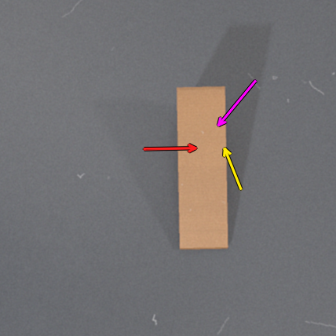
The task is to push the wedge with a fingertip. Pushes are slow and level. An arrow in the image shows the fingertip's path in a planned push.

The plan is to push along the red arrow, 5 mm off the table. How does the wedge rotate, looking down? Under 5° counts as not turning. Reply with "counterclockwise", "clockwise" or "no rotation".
clockwise
